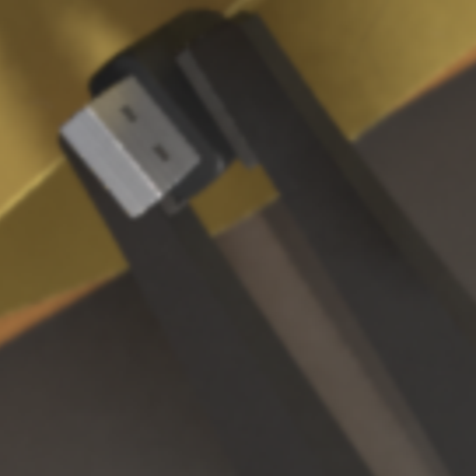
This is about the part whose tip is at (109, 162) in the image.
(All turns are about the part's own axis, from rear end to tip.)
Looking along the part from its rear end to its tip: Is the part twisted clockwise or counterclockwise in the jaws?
Clockwise
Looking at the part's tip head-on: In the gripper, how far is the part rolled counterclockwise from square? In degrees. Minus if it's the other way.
7
